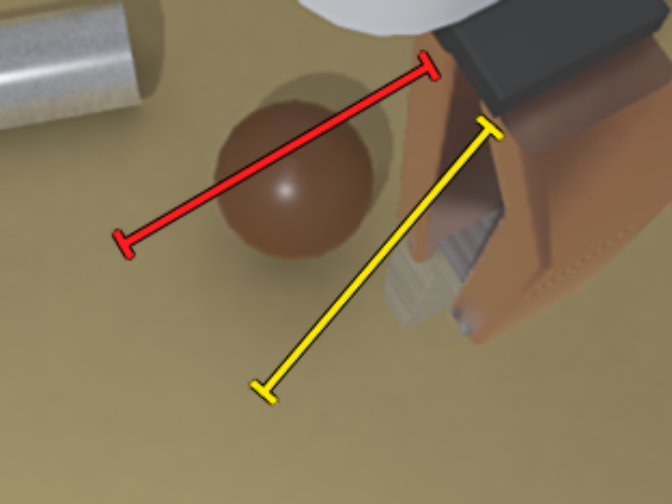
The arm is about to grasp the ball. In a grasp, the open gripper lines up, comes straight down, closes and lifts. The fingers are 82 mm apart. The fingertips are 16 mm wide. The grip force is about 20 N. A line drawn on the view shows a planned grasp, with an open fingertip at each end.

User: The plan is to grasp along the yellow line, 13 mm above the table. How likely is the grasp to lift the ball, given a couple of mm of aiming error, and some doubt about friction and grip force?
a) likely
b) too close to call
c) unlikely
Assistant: c
